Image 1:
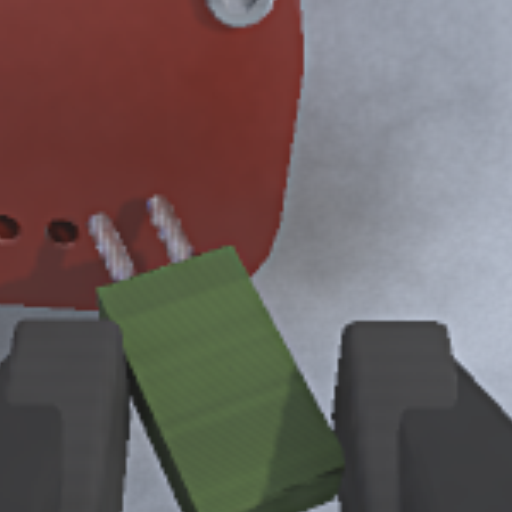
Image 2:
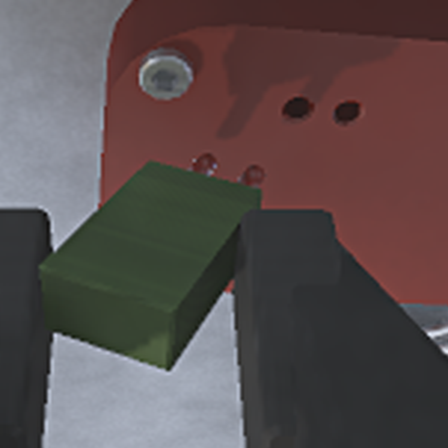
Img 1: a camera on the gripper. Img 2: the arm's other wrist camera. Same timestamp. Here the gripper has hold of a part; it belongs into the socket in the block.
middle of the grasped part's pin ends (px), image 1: [127, 212]
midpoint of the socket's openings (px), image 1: [33, 232]
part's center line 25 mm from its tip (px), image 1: [254, 469]
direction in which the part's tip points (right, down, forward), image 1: [-0.41, -0.82, 0.40]
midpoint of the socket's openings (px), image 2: [323, 111]
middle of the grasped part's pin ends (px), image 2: [231, 168]
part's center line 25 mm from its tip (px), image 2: [123, 296]
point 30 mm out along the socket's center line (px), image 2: [374, 359]
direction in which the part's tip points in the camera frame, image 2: [0.41, -0.51, 0.76]
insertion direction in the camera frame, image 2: [0.00, -0.77, 0.64]
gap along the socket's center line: 0.0033 m
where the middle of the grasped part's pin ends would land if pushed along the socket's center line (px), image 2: [229, 146]
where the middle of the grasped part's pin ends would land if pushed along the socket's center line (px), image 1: [130, 189]
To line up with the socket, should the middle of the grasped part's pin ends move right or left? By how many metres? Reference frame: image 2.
right, 0.0097 m
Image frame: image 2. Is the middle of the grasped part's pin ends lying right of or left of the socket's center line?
left
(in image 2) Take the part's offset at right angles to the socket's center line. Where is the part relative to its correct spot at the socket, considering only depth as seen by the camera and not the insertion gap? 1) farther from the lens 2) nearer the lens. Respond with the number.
1
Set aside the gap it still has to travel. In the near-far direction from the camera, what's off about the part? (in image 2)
It's too far from the camera.
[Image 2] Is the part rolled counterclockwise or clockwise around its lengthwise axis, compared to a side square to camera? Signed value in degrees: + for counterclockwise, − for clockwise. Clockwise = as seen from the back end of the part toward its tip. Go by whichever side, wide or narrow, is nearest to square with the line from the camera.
29
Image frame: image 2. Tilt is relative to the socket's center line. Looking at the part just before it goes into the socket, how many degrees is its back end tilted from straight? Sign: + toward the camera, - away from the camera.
+21°
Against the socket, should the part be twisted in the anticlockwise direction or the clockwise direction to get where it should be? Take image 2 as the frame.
clockwise
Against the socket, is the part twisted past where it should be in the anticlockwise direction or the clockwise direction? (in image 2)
anticlockwise
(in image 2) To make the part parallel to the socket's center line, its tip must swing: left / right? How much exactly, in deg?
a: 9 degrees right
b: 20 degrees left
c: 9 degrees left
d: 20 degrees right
b
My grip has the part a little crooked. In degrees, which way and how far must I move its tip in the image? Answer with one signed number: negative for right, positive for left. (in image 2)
20°
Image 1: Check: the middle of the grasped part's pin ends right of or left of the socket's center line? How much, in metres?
right, 0.0075 m
